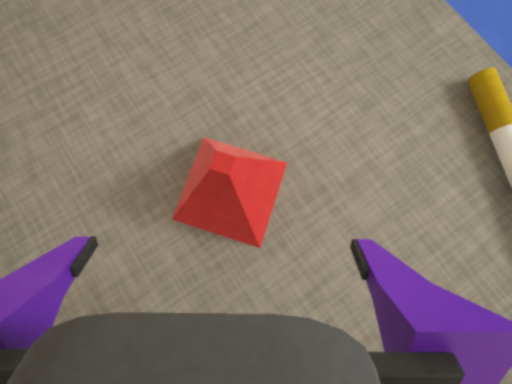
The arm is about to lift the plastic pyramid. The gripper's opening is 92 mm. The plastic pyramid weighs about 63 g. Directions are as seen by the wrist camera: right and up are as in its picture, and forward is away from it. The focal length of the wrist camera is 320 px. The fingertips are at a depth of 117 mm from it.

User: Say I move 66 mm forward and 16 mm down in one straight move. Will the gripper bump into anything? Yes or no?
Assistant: No

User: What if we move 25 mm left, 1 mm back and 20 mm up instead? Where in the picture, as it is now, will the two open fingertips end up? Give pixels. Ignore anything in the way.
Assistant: [26, 184] and [282, 187]

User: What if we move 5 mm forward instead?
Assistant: [104, 238] and [346, 240]
